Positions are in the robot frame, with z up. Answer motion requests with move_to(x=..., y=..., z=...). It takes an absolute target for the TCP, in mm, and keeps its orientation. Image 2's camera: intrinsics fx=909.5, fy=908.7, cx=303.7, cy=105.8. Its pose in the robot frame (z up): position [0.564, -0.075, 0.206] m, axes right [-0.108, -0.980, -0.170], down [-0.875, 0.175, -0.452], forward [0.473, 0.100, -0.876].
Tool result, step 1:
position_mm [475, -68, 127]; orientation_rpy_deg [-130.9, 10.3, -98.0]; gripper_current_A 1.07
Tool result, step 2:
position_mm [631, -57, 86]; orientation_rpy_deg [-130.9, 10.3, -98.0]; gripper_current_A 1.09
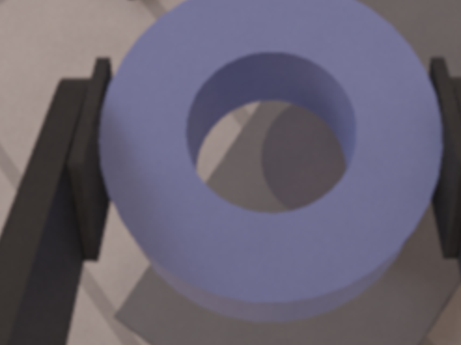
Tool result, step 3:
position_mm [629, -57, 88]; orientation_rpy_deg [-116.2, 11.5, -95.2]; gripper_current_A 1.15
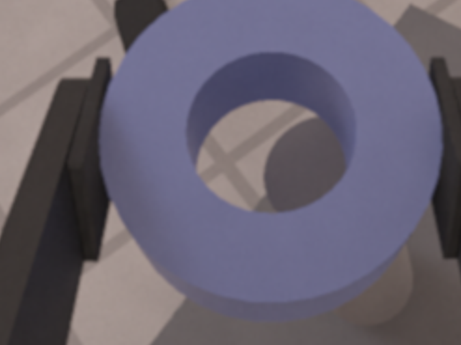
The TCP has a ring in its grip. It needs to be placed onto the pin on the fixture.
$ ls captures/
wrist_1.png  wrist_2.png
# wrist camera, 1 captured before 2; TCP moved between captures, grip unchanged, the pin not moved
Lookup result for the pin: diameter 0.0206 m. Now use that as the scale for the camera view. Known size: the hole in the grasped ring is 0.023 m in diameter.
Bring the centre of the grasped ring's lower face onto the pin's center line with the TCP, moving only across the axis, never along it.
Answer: move_to(x=632, y=-64, z=88)

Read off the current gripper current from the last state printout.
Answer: 1.15 A

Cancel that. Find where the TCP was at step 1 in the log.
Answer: [475, -68, 127]

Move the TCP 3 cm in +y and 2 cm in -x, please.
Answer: move_to(x=609, y=-27, z=88)
